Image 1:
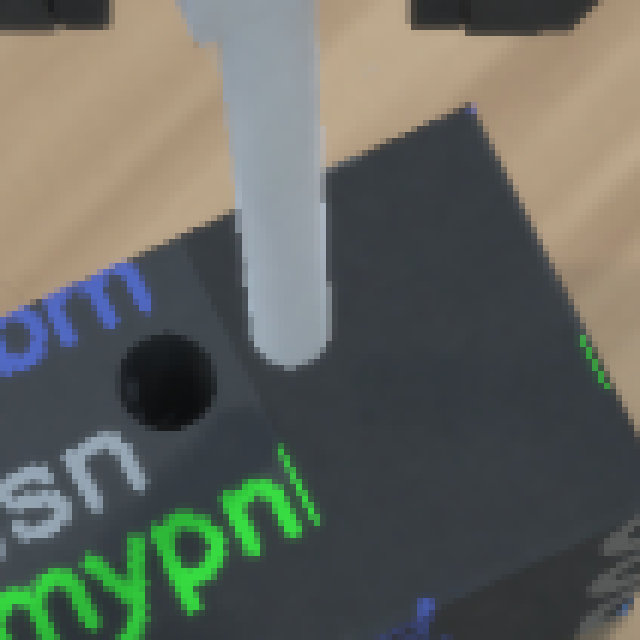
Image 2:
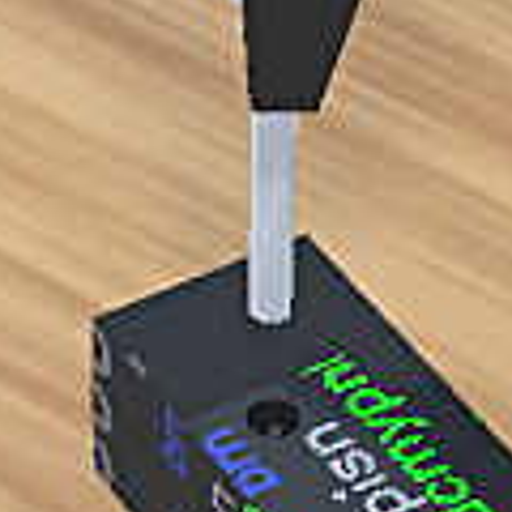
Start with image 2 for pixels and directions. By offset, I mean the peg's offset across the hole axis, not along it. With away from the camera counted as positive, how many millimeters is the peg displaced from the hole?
7.5 mm
